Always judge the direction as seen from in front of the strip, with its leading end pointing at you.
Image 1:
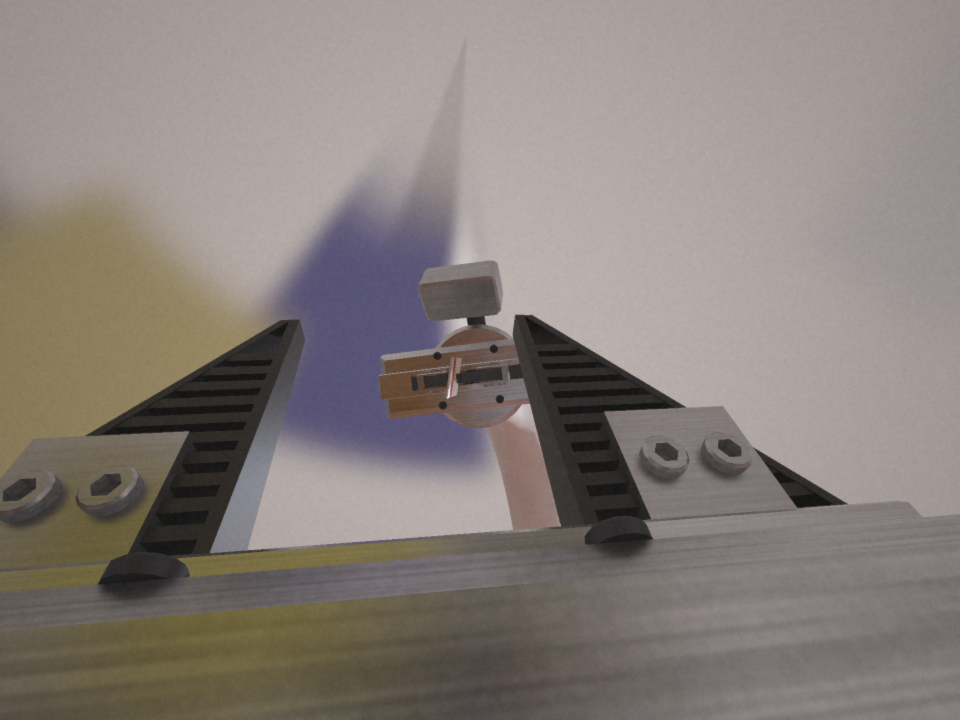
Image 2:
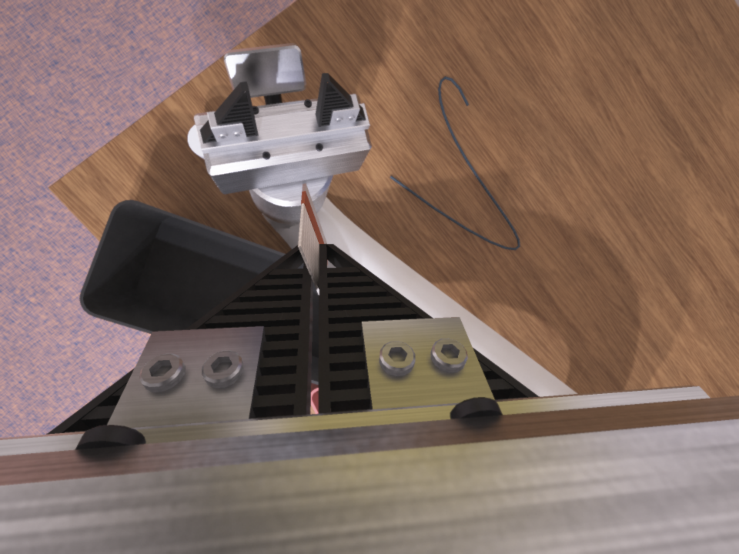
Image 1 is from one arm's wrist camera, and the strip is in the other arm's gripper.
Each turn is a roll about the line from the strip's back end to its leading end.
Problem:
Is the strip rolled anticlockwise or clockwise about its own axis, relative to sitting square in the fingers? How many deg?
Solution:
clockwise, 14°
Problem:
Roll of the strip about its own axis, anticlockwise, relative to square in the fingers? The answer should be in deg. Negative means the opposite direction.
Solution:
-14
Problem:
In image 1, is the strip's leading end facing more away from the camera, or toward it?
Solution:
toward
